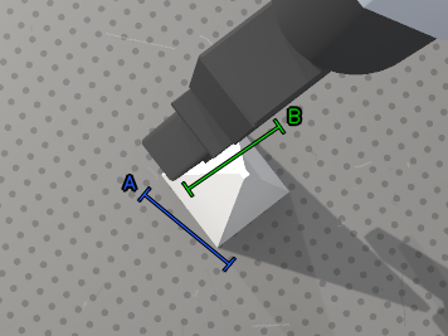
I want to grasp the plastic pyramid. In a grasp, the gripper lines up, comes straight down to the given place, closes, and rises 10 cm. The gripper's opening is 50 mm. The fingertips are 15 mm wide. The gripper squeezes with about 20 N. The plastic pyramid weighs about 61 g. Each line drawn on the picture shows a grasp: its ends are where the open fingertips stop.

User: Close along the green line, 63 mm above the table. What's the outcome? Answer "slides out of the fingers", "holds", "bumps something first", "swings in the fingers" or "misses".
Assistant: holds
